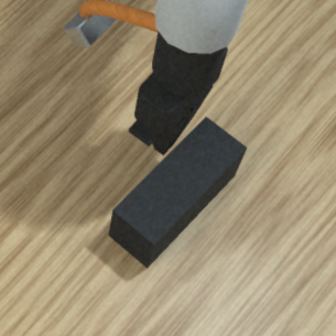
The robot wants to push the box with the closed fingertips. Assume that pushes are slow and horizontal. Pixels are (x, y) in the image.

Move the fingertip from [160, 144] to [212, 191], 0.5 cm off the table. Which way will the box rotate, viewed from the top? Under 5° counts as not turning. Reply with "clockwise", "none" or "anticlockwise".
clockwise
